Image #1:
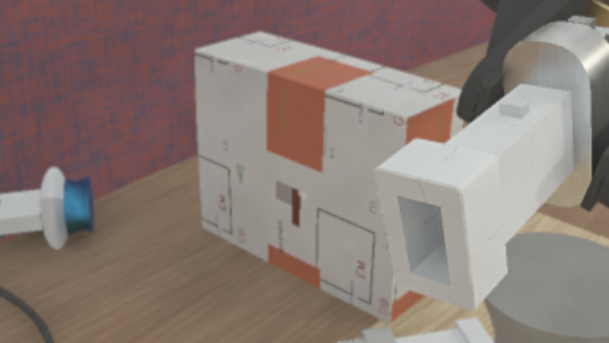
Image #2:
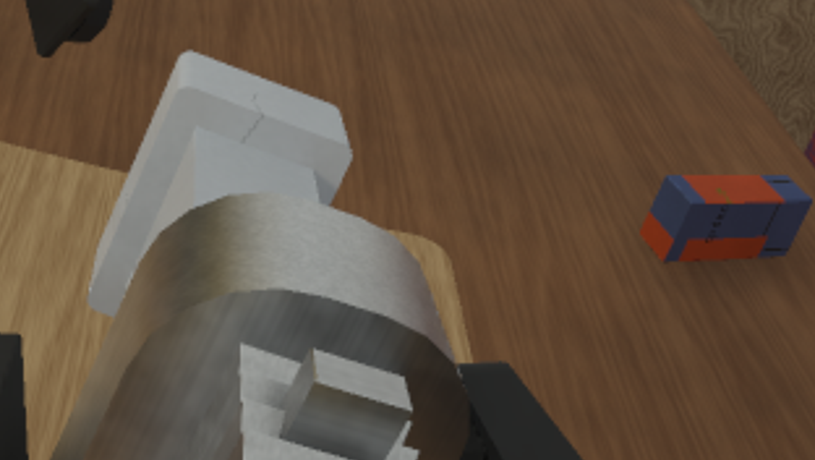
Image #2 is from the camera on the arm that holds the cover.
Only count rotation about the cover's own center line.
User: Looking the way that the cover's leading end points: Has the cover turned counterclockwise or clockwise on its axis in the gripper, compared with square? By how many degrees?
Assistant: 22° clockwise
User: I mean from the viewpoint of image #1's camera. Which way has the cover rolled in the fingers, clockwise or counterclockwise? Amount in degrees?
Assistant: 22° counterclockwise
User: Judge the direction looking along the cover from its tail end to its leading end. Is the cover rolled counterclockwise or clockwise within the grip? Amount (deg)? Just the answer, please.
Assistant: 22° clockwise
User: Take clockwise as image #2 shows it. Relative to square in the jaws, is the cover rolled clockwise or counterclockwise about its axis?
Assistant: clockwise
